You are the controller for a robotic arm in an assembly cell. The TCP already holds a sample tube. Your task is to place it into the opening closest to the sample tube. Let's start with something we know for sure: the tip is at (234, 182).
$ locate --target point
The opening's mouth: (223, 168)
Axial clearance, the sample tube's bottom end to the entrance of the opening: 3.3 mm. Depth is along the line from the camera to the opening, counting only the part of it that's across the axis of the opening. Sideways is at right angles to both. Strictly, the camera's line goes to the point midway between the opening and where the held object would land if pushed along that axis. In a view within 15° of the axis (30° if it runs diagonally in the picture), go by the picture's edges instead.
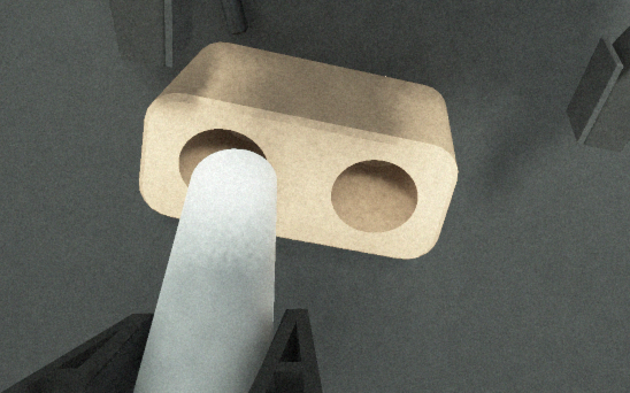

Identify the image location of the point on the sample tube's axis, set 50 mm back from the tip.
(213, 328)
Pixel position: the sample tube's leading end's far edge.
(220, 211)
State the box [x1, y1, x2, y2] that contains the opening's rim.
[178, 129, 268, 205]
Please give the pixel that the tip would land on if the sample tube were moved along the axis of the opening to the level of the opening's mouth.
(237, 176)
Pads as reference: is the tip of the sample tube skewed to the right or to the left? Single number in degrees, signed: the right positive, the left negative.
-10
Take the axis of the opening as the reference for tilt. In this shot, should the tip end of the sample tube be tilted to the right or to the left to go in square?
It should be tilted to the right.
